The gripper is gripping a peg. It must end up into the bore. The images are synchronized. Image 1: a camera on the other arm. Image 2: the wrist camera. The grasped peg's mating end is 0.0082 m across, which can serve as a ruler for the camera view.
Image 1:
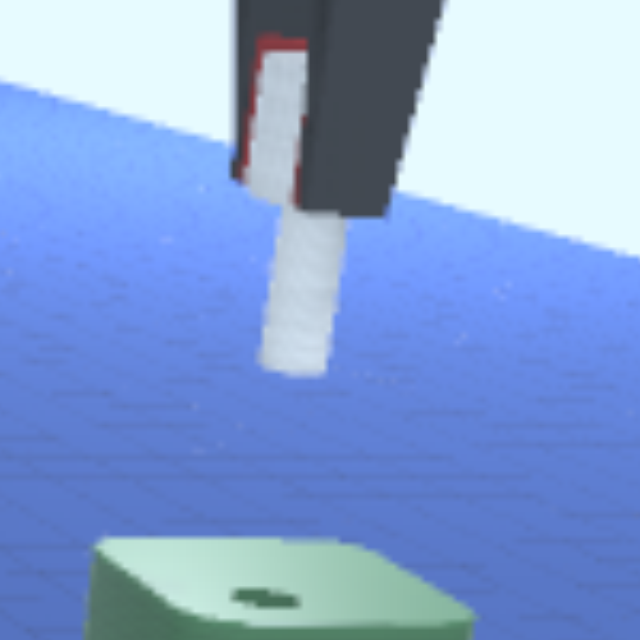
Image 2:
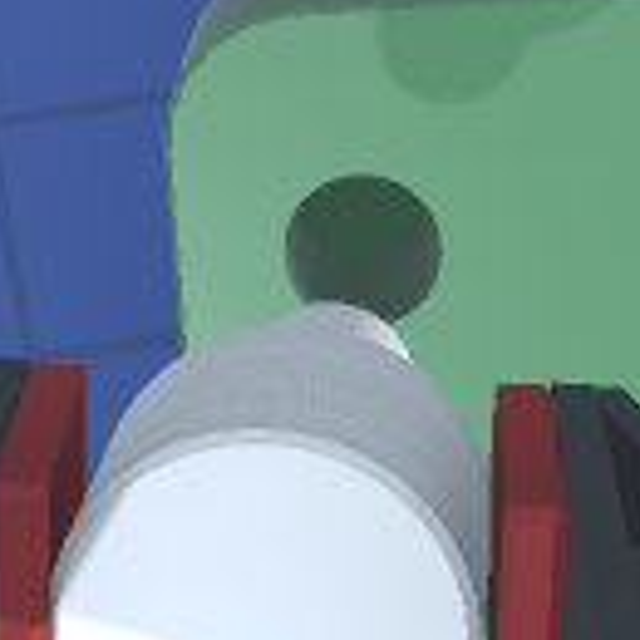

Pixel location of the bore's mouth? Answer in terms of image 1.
(265, 598)

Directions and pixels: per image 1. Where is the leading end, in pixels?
(292, 366)

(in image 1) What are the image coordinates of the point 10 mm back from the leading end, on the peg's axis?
(304, 284)

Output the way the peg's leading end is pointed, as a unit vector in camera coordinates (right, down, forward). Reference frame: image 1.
[-0.11, 0.91, 0.41]

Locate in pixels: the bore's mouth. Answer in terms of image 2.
(362, 252)

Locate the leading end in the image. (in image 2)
(331, 382)

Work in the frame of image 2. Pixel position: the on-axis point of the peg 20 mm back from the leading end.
(296, 511)

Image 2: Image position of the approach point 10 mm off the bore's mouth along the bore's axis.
(360, 297)

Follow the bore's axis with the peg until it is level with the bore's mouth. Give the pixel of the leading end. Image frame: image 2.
(342, 234)

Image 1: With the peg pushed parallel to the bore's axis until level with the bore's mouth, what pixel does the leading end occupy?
(261, 601)

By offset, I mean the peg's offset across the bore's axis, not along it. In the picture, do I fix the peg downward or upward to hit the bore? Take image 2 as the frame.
Fix it downward in the picture.

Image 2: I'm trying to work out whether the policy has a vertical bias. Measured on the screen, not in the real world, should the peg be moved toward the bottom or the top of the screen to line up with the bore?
Bottom

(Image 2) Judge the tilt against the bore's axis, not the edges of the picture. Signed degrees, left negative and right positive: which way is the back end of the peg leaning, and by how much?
-3°

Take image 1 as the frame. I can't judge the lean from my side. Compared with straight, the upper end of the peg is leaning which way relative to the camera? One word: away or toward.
toward
